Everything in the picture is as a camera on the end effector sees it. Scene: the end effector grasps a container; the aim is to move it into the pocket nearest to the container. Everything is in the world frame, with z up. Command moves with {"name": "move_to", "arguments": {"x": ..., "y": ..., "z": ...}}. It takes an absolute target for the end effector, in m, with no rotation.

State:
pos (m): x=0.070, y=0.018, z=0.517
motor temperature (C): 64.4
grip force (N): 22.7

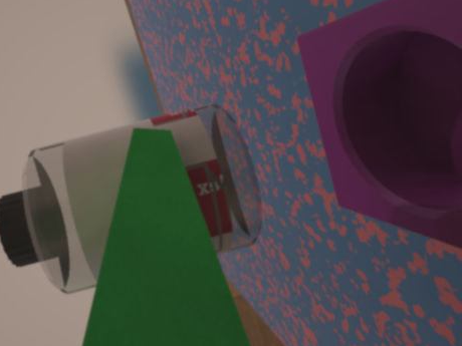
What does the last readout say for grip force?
22.7 N
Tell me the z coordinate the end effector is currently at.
0.517
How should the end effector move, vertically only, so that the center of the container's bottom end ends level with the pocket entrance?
{"name": "move_to", "arguments": {"x": 0.070, "y": 0.018, "z": 0.475}}
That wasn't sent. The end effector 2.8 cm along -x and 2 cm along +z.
{"name": "move_to", "arguments": {"x": 0.042, "y": 0.018, "z": 0.537}}
